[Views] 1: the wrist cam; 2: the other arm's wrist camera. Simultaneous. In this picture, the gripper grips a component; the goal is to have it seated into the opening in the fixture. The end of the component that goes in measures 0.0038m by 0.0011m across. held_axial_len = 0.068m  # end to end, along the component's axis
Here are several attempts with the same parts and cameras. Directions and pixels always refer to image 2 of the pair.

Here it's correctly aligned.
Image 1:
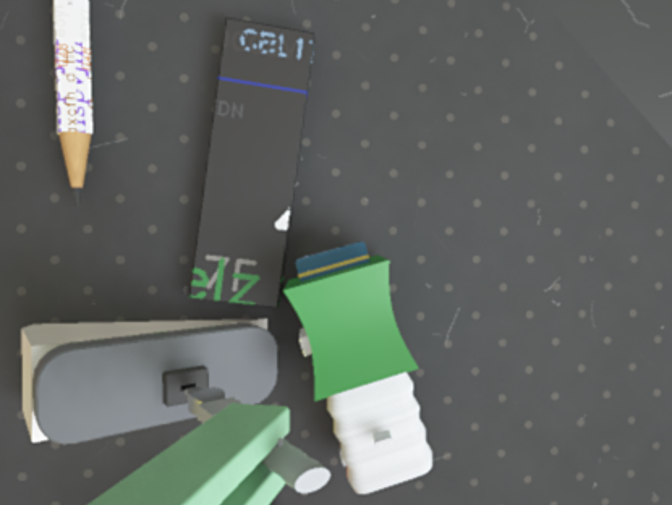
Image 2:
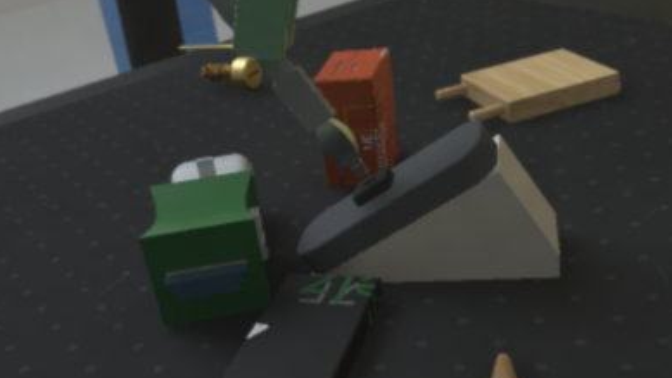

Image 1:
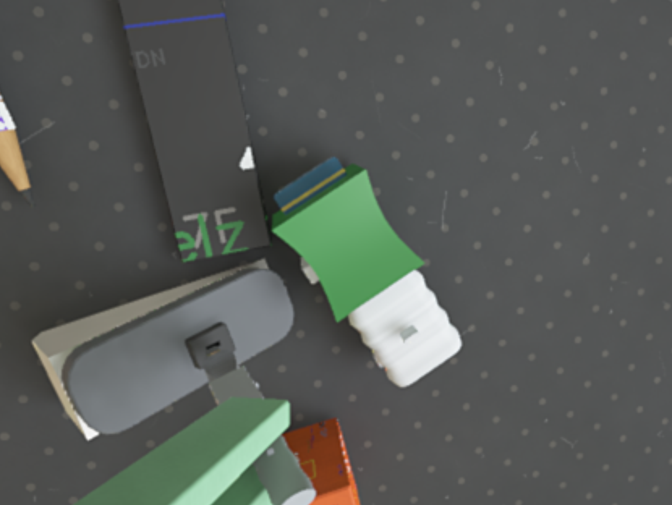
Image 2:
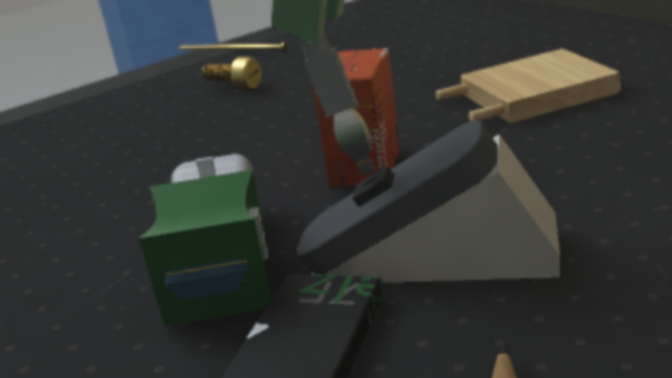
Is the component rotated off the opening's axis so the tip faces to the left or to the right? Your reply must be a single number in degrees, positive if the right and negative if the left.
-16

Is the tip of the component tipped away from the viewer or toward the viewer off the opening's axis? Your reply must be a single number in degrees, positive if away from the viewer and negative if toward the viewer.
-3

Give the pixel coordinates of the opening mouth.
[369, 181]

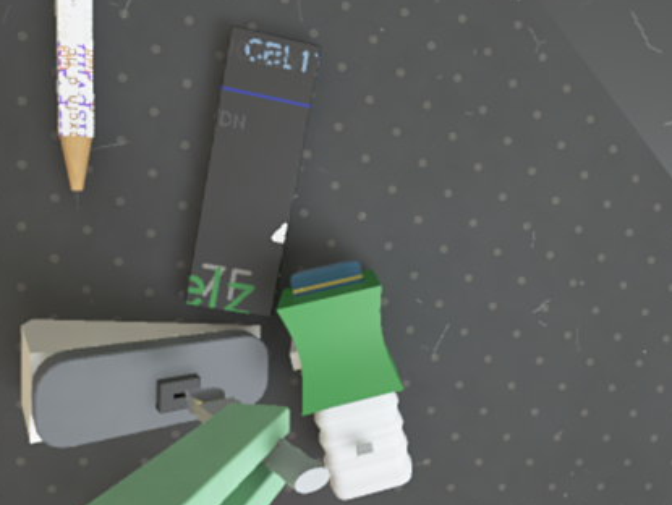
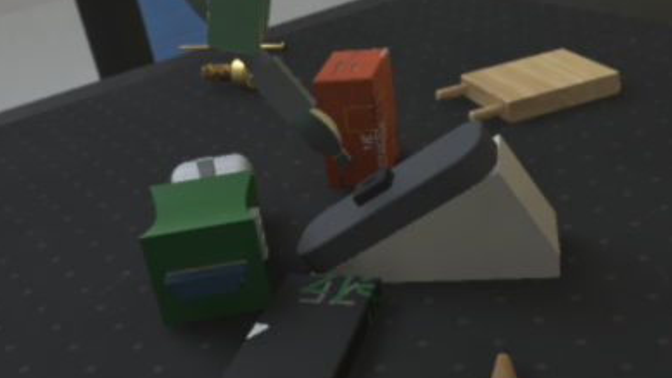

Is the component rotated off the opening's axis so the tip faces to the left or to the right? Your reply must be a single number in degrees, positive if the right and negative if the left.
2

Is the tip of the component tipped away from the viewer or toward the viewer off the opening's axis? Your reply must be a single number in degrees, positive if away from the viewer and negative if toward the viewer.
5

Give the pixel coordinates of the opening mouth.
[369, 181]

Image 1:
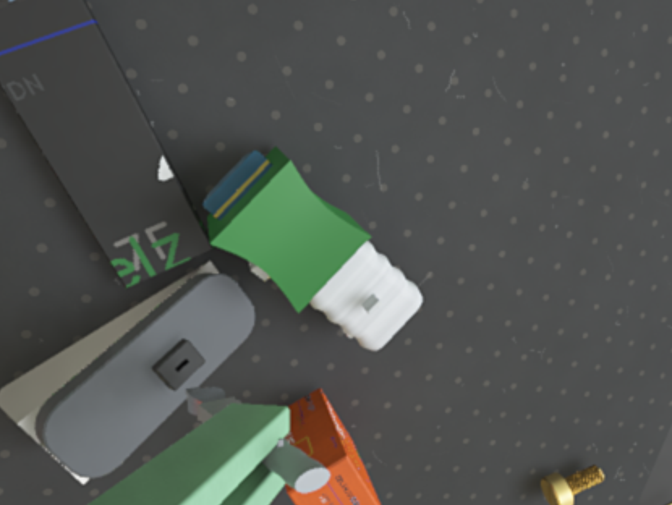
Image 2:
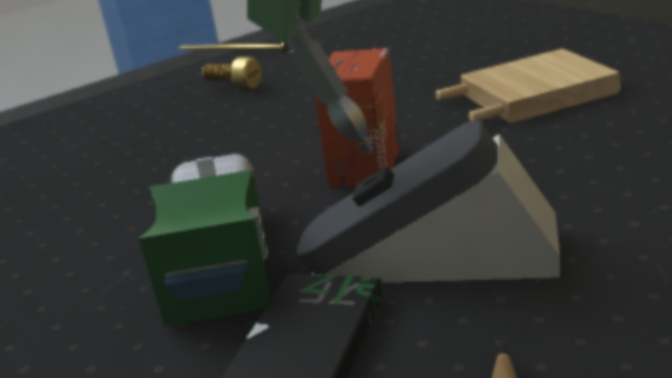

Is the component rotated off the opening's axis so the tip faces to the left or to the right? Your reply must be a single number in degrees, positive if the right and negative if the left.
-6

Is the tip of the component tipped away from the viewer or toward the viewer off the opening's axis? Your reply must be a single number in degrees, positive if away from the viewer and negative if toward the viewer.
5

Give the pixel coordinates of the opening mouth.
[369, 181]
